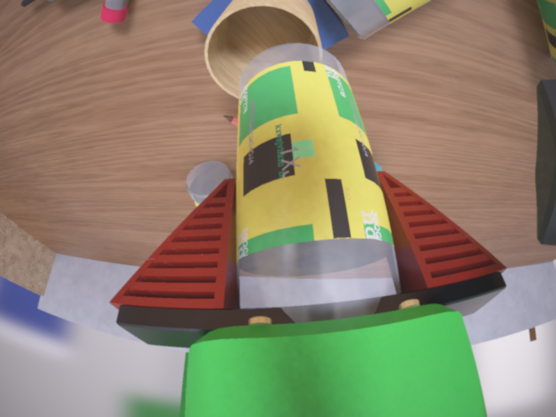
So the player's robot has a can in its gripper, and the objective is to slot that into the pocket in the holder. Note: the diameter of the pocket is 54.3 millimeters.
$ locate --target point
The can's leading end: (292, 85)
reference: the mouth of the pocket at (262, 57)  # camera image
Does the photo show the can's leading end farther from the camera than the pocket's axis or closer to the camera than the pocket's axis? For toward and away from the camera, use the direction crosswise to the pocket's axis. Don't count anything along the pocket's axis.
Farther

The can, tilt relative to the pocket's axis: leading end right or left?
Left

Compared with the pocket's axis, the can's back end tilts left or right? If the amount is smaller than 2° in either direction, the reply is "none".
Right

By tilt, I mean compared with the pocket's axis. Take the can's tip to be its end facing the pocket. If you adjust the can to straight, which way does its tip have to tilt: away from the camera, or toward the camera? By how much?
Away from the camera, 7 degrees

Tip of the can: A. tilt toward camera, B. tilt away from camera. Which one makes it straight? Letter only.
B

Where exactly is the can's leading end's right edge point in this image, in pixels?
(339, 88)

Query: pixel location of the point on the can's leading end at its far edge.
(287, 117)

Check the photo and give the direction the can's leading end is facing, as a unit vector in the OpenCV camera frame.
[-0.05, -0.91, 0.41]

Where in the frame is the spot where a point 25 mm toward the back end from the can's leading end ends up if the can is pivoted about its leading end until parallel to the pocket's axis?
(292, 115)

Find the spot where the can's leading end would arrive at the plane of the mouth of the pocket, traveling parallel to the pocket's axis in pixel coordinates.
(292, 79)
